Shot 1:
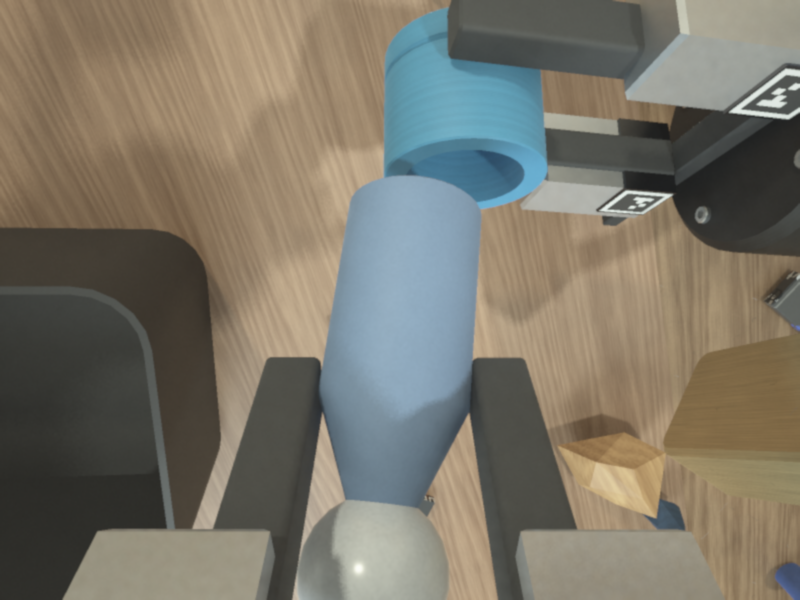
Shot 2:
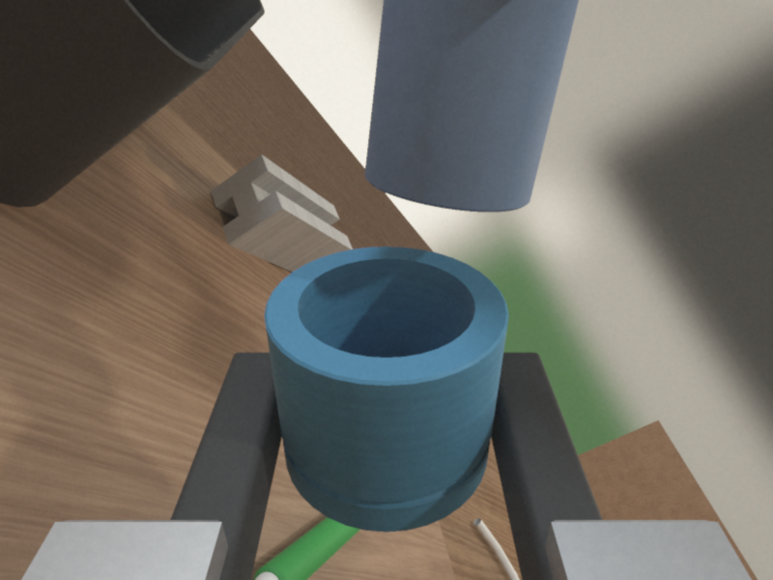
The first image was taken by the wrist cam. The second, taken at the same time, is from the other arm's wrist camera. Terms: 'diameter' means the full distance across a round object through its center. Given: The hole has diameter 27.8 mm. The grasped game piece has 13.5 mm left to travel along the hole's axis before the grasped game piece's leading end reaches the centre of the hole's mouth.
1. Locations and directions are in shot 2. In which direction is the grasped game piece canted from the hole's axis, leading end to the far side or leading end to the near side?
Near side

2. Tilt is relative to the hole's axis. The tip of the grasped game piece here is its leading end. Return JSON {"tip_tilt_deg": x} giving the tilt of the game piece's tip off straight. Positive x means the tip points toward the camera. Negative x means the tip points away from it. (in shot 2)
{"tip_tilt_deg": 8}

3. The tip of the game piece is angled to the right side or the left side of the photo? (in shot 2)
It is angled to the left side.

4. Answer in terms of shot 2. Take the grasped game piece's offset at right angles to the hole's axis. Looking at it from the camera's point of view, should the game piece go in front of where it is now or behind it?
front
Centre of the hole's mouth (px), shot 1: [464, 179]
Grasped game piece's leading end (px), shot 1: [415, 212]
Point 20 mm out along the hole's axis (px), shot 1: [466, 260]
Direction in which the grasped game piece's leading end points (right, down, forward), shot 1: [0.11, -0.92, 0.38]
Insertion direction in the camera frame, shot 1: [0.00, -0.97, 0.24]
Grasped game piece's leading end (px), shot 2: [446, 187]
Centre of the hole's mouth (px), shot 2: [386, 301]
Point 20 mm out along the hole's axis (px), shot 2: [386, 179]
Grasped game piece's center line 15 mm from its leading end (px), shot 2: [463, 92]
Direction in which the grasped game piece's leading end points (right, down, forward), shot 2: [-0.12, 0.90, 0.41]
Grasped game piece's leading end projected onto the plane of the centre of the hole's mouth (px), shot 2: [441, 259]
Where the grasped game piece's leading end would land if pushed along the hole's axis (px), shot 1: [415, 153]

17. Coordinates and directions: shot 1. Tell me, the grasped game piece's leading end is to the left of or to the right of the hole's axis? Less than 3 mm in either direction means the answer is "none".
Left

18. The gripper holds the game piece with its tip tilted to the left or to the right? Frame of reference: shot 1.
The tip is tilted to the right.
